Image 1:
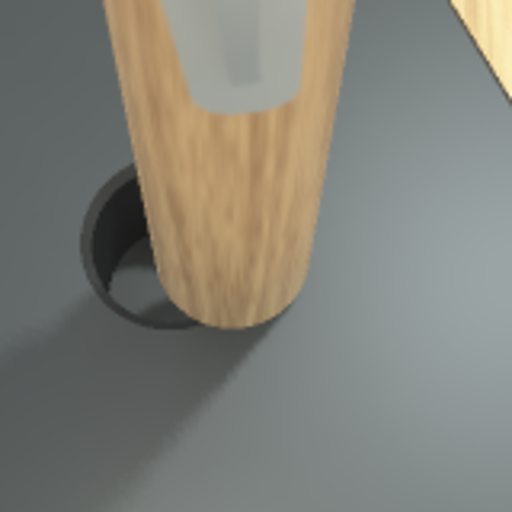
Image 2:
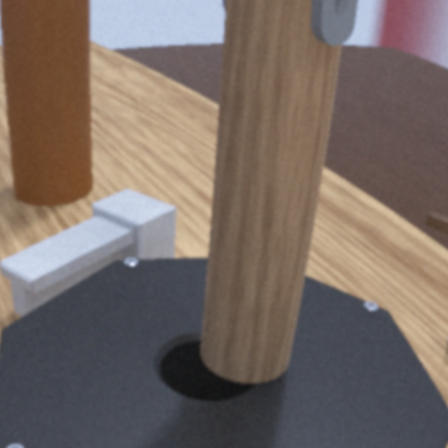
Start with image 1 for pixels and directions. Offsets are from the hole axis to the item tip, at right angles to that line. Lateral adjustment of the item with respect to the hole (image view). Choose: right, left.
Left
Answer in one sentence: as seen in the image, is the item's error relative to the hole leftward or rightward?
Its error is rightward.
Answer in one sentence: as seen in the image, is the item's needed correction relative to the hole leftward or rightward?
Its needed correction is leftward.
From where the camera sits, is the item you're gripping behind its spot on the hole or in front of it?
In front
